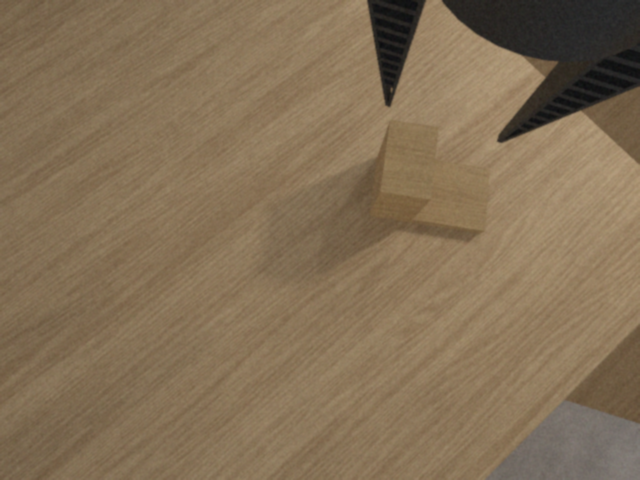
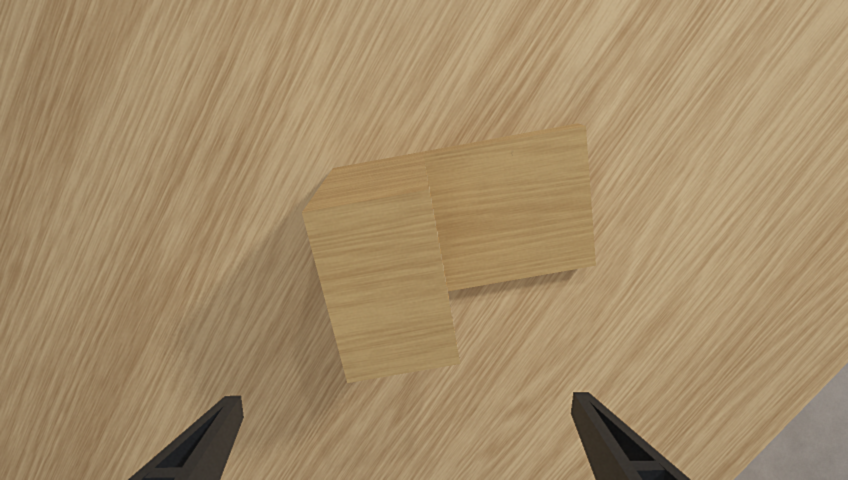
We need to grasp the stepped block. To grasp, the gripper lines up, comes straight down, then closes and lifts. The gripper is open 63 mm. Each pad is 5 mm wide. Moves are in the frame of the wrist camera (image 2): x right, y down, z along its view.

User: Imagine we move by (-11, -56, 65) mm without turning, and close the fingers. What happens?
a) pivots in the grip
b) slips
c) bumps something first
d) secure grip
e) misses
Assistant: b

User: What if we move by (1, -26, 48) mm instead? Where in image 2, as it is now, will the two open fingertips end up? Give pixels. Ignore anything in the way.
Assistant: (307, 261) and (527, 260)

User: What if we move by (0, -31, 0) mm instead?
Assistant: (242, 240) and (571, 240)

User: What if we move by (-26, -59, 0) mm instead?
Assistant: (107, 95) and (439, 97)

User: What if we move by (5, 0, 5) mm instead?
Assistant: (275, 398) and (589, 395)

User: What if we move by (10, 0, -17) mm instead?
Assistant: (270, 442) and (668, 437)

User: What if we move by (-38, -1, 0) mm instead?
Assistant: (42, 402) and (375, 399)
